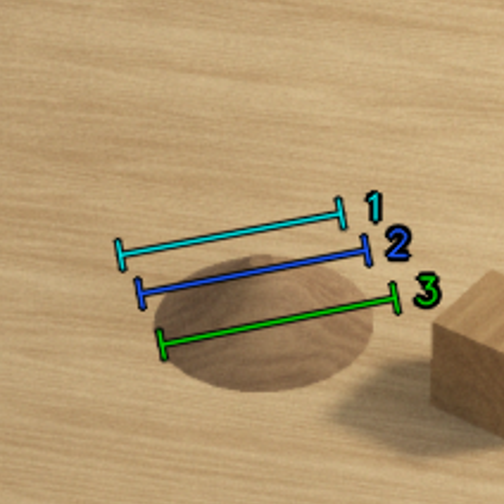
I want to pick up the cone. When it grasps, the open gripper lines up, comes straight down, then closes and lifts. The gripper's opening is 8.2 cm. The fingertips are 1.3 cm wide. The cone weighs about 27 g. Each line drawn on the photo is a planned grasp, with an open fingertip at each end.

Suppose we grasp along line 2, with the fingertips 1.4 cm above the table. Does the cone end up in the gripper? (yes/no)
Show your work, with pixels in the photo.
Open fingertips: (140, 293) and (366, 250)
Way in: clear.
The fingers overlap it by 1.2 cm from their tips.
They meet a corner or a slope.
That's too steep for friction to hold.
Answer: no
